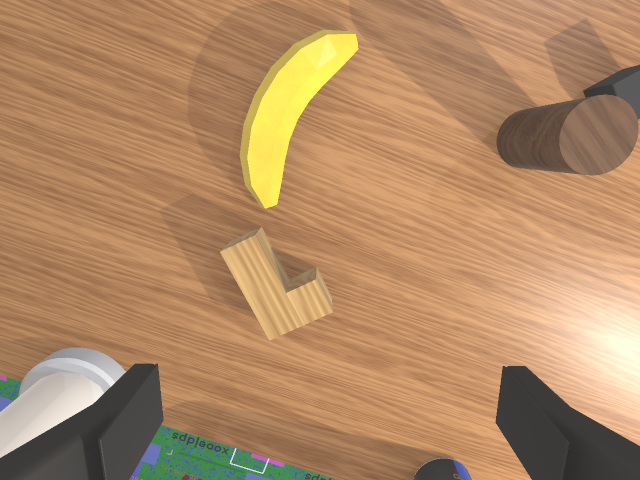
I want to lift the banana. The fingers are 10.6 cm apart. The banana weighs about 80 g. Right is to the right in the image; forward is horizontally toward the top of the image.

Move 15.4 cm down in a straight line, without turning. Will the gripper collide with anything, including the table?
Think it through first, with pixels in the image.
Path of the gripper's tip: (329, 393) to (324, 257)
Height above the table: 19.6 cm to 4.2 cm
Nothing is in the way.
Answer: No.
